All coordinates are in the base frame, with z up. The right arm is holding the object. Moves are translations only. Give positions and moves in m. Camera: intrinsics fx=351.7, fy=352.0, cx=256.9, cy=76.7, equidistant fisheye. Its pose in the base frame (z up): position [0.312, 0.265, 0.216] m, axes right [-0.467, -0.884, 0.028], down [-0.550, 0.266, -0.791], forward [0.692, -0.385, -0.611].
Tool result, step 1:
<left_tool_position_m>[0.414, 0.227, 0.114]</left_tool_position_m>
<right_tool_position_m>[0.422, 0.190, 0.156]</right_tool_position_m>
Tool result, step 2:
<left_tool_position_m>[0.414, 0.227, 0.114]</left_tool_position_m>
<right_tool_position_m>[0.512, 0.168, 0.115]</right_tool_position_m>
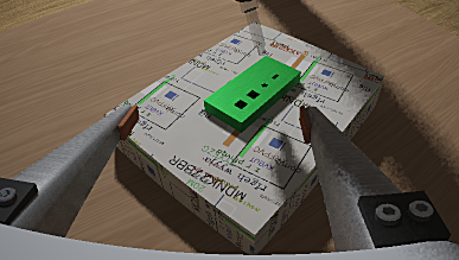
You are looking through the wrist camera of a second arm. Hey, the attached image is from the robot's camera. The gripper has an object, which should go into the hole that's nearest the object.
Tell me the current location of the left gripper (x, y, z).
[0.414, 0.227, 0.114]

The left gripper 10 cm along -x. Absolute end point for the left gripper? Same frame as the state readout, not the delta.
[0.314, 0.227, 0.114]
